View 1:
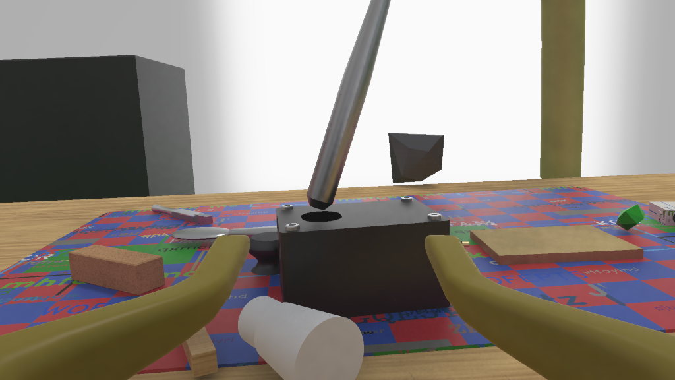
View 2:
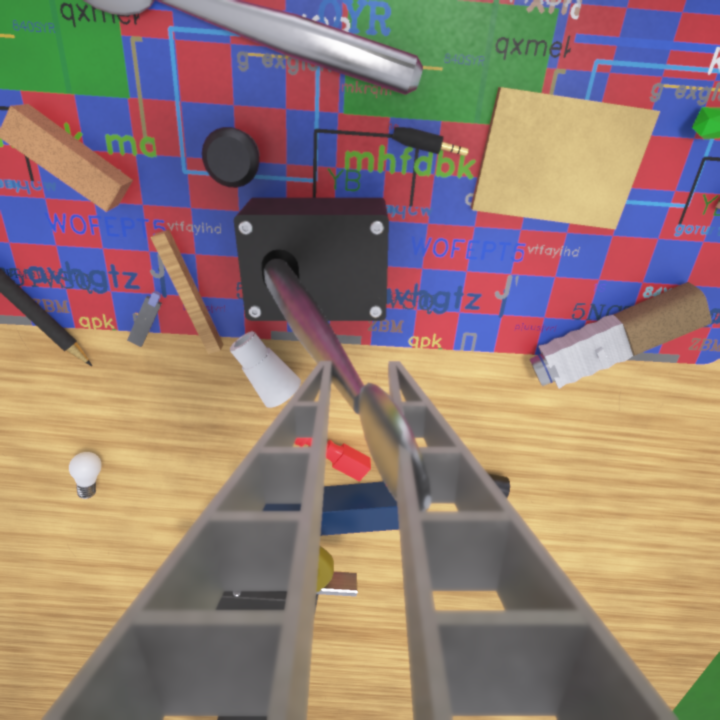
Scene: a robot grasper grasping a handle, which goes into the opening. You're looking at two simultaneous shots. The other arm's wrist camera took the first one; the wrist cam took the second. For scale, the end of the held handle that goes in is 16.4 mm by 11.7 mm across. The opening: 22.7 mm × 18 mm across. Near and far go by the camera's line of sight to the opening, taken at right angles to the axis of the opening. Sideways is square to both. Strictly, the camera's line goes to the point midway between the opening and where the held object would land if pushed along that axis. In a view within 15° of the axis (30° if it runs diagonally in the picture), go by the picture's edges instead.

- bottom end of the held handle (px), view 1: (316, 207)
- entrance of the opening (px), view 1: (321, 216)
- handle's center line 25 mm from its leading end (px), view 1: (333, 153)
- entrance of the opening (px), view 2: (280, 272)
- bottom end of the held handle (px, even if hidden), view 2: (275, 273)
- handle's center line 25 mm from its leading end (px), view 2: (287, 290)
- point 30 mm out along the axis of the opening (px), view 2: (271, 296)
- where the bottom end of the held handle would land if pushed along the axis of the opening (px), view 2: (276, 270)
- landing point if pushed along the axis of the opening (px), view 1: (317, 216)

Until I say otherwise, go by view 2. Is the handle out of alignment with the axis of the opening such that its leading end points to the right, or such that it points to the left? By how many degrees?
left, 17.6°

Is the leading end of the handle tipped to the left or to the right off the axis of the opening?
left

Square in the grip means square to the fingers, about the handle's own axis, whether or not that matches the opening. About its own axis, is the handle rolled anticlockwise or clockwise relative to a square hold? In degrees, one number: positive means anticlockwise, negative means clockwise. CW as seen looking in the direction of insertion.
1.9

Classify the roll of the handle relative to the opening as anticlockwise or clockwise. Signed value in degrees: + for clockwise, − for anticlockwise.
-1.7

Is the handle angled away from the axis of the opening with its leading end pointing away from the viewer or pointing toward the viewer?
away

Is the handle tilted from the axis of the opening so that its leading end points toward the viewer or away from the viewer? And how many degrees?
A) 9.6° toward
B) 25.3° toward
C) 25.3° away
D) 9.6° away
D

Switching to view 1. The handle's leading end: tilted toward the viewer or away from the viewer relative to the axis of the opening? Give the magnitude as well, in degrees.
toward, 3.2°
